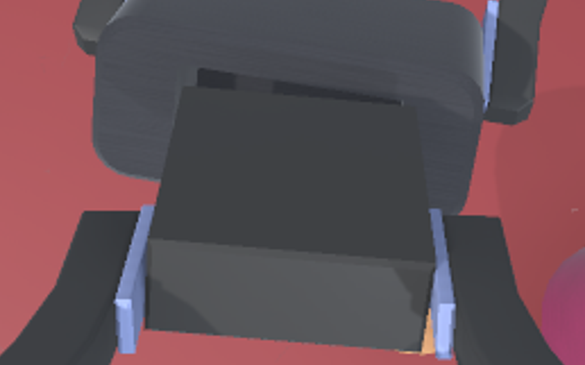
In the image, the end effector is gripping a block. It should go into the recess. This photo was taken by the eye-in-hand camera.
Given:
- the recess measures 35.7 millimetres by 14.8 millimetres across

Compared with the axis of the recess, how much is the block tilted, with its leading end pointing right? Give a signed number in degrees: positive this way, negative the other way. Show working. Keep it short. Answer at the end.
Leading end at x=295, y=133
30 mm back along its center line: x=289, y=256
If it were straight, that would be at x=263, y=242
The difference has a component of 29.5 px right
At about 7.81 px/mm, that's 29.5 / 7.81 = 3.8 mm
Its back end leans asin(3.8 / 30) = 7° that way, so its leading end points left
=> -7
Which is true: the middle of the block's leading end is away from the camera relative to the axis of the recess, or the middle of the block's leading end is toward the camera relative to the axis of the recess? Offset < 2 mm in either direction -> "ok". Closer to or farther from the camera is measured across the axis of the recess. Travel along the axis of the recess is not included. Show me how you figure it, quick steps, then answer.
Leading end at x=295, y=133, recess at x=284, y=124
Gap along the axis ≈ 6.3 mm
Pushed straight in, it lands at x=301, y=114
Its miss has a component of 14.0 px toward the camera
Scale that way ≈ 5.64 px/mm
Offset = 14.0 / 5.64 = 2.5 mm
=> Toward
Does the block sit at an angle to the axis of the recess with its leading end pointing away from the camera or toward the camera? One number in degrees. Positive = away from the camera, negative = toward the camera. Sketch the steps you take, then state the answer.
If it were straight, the block would be seen about 29° from end-on
It's seen about 31° from end-on
Its back end leans 31 - 29 = 2° away from the camera, so its leading end points toward the camera
=> -2
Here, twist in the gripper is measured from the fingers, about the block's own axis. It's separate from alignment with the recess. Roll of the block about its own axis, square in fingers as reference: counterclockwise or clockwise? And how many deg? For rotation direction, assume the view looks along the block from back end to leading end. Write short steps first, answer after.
Across its leading end, its midline runs from x=185, y=123 to x=404, y=143
Square in the fingers, that would run from x=185, y=132 to x=405, y=134
So it's rolled about 5° clockwise
=> 5° clockwise
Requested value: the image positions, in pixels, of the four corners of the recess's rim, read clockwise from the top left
x=177, y=63, x=404, y=101, x=390, y=184, x=170, y=146
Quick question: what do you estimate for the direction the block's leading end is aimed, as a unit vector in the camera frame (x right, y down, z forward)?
[0.01, -0.42, 0.91]
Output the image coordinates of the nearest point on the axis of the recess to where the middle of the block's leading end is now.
x=278, y=143
